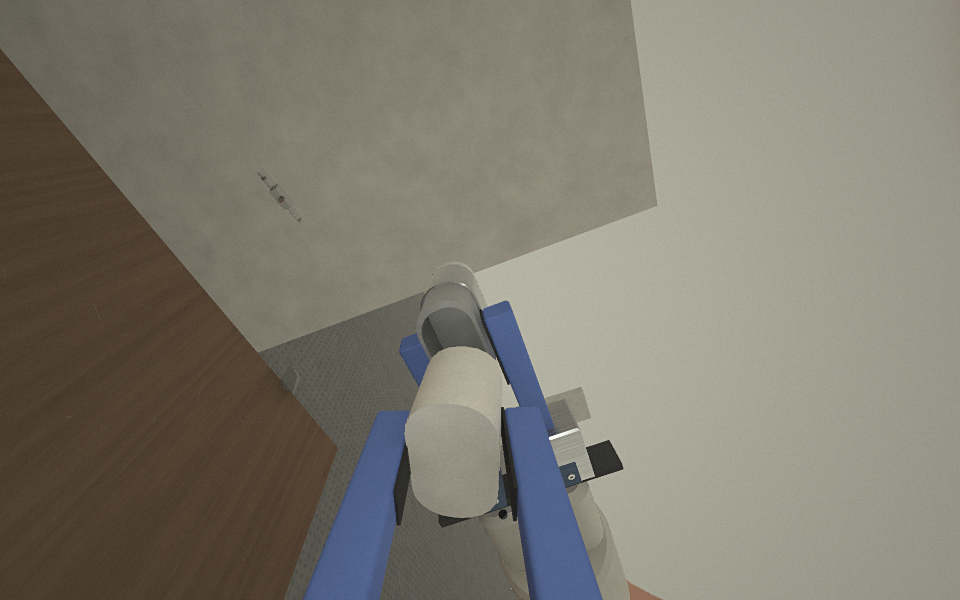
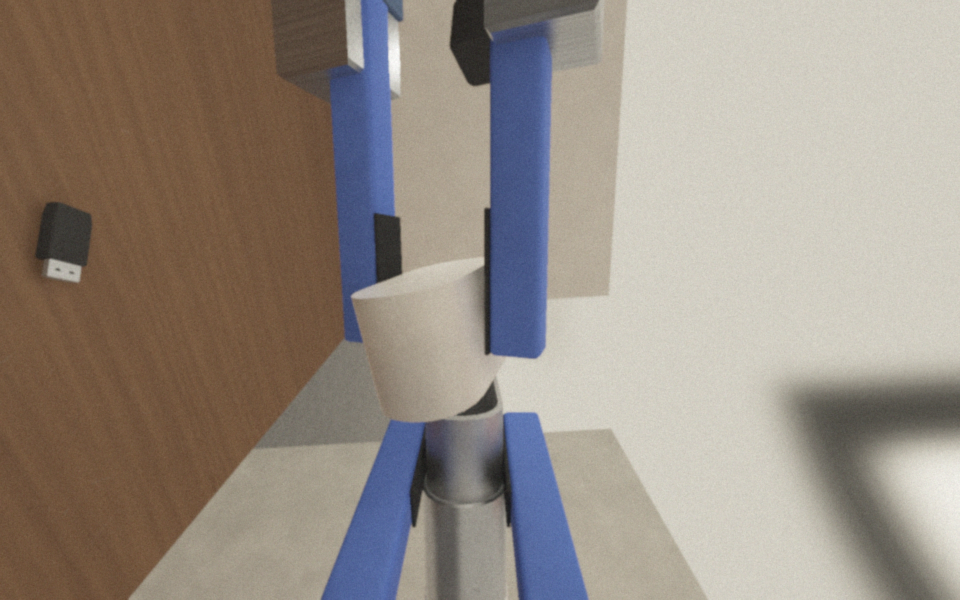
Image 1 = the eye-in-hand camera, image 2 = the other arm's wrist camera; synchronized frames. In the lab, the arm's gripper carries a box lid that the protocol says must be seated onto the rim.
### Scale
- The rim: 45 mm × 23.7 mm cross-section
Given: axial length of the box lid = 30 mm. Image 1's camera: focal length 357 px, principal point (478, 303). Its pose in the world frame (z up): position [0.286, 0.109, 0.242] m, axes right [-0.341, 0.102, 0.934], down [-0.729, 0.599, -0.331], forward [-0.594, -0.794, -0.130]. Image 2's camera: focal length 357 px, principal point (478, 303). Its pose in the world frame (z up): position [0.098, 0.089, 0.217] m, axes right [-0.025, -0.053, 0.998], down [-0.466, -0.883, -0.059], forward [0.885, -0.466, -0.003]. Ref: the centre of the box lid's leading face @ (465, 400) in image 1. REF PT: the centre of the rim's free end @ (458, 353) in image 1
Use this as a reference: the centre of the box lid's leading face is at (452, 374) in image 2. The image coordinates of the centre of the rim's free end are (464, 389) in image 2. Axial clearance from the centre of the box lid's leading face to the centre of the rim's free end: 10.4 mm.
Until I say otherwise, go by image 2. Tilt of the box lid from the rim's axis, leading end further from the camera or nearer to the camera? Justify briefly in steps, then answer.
Leading end at (452, 374)
20 mm back along its center line: (438, 308)
If it were straight, that would be at (451, 305)
The difference has a component of 0.9 px nearer to the camera
At about 0.55 px/mm, that's 0.9 / 0.55 = 1.6 mm
Its rear end leans asin(1.6 / 20) = 5° that way, so its leading end points further from the camera
Answer: further

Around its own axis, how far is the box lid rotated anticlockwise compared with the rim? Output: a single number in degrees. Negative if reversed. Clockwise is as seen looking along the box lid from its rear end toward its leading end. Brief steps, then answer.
Across its leading end, its midline runs from (410, 374) to (497, 373)
Matched to the rim, that would run from (404, 382) to (499, 365)
So it's rolled about 22° clockwise
Answer: -22

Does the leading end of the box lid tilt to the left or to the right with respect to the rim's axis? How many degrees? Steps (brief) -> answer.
Leading end at (452, 374)
20 mm back along its center line: (438, 308)
If it were straight, that would be at (451, 305)
The difference has a component of 12.5 px to the left
At about 3.59 px/mm, that's 12.5 / 3.59 = 3.5 mm
Its rear end leans asin(3.5 / 20) = 10° that way, so its leading end points to the right
Answer: 10 degrees right

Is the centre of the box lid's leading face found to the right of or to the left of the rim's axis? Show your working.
Leading end at (452, 374), rim at (464, 389)
Gap along the axis ≈ 10.4 mm
Pushed straight on, it lands at (452, 408)
Its miss has a component of 11.7 px to the left
Scale that way ≈ 3.19 px/mm
Offset = 11.7 / 3.19 = 3.7 mm
Answer: left

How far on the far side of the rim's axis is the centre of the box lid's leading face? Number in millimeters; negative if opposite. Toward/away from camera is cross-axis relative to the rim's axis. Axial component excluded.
-14.7

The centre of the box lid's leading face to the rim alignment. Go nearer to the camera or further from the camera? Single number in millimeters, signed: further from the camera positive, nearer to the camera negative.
+14.7
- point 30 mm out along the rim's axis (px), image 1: (456, 394)
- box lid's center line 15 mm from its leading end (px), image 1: (459, 430)
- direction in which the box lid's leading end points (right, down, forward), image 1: [0.10, -0.43, 0.90]
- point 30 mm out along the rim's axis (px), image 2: (463, 300)
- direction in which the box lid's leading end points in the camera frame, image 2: [0.17, 0.96, 0.23]
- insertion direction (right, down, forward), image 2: [0.01, 0.99, 0.14]
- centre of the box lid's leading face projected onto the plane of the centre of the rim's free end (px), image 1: (465, 386)
